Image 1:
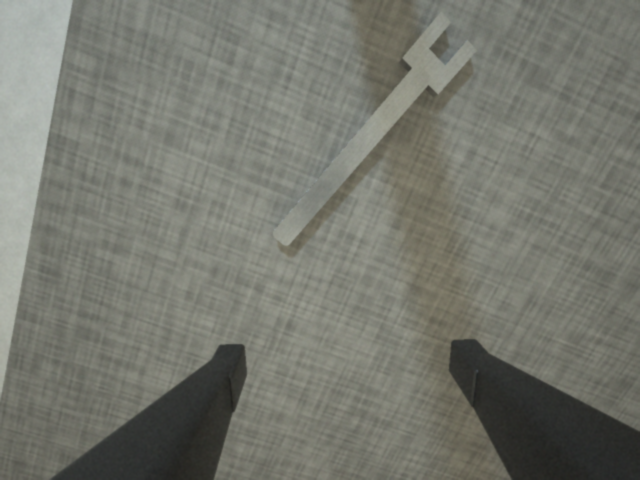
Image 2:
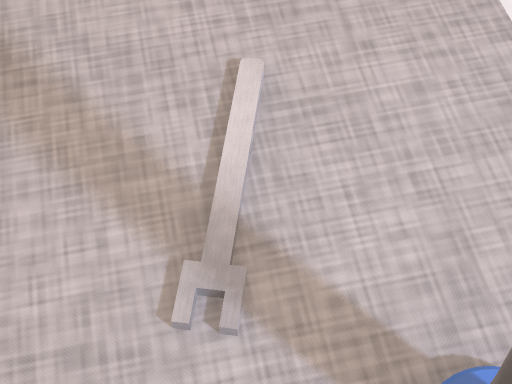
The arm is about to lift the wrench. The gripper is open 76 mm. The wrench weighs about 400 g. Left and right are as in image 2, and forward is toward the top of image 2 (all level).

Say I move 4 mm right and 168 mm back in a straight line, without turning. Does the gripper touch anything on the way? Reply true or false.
false
